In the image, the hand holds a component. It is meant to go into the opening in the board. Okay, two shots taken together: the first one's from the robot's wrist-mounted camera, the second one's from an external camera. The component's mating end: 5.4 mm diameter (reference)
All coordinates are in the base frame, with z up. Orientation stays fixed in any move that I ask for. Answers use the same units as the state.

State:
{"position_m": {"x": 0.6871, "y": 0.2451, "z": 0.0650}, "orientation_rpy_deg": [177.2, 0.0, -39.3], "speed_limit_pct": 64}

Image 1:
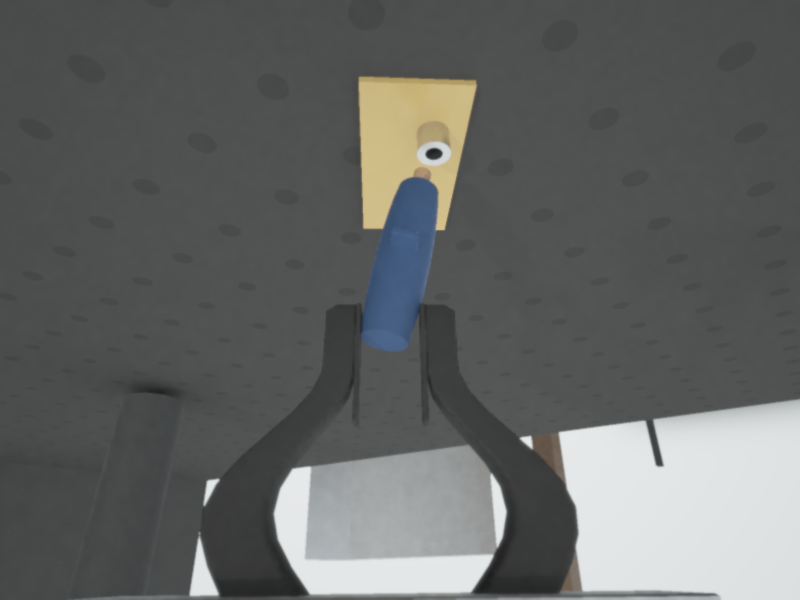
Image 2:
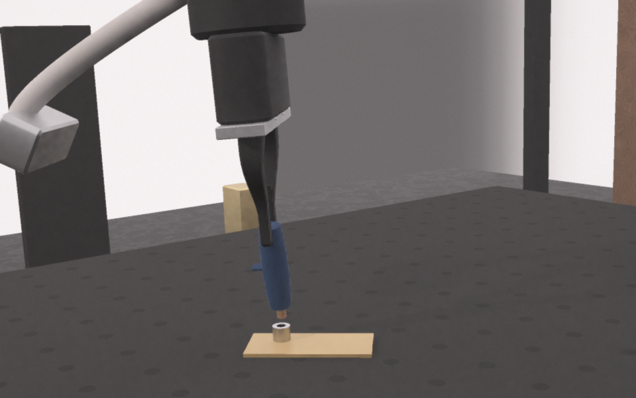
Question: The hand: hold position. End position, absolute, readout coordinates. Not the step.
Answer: {"x": 0.6871, "y": 0.2451, "z": 0.0650}

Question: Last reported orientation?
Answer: [177.2, 0.0, -39.3]
